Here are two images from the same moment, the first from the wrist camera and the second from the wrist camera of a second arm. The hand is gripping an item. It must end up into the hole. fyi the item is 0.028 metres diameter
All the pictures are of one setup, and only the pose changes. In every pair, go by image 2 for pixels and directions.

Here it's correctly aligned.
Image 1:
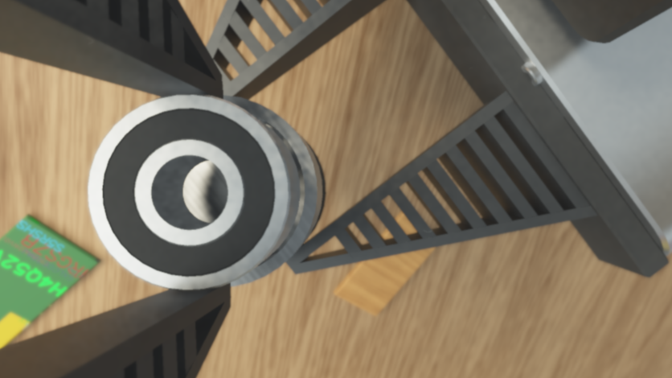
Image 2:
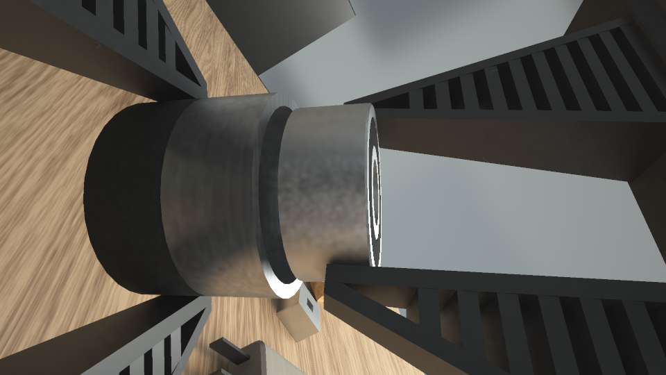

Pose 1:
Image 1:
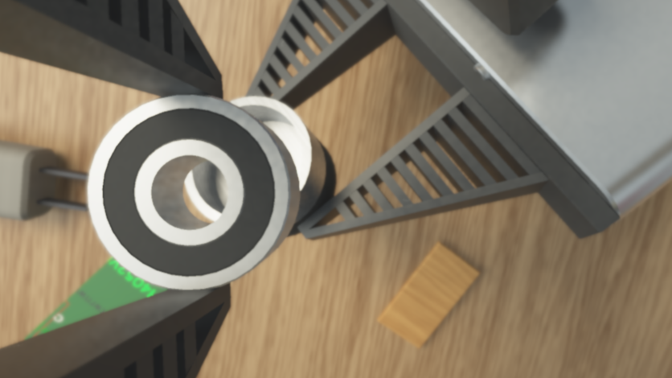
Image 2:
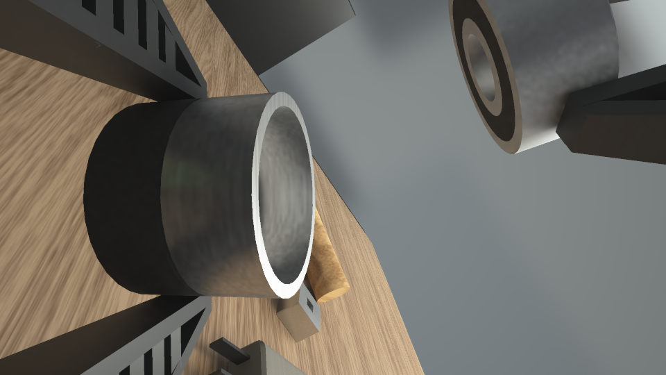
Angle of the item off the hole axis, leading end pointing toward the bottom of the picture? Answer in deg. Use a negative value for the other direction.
18
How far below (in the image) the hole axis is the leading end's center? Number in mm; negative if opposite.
-18.3
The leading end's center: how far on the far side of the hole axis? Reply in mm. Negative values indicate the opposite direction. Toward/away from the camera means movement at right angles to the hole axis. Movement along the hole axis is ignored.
3.4
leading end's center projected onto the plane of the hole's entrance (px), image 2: [290, 84]

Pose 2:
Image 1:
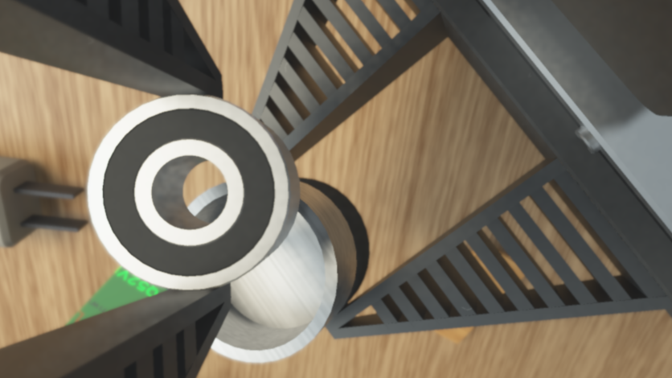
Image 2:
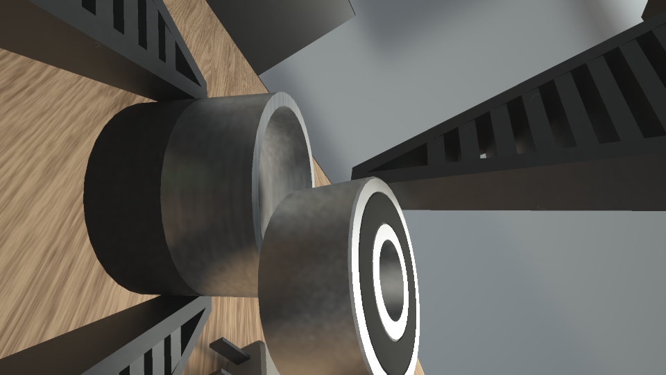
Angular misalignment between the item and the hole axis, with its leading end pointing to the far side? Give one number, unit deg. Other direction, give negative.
14
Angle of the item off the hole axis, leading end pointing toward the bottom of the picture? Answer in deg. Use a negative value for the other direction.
6
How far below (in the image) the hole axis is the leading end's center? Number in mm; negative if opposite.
13.9
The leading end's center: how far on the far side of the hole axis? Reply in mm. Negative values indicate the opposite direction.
-5.1
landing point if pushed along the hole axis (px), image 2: [280, 283]
